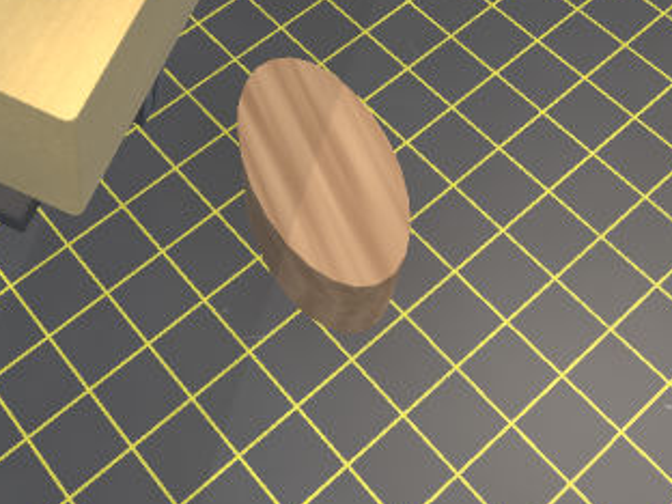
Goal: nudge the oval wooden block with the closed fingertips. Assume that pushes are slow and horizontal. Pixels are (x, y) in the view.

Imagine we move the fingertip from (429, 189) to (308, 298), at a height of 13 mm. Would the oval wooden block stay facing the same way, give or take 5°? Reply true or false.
false
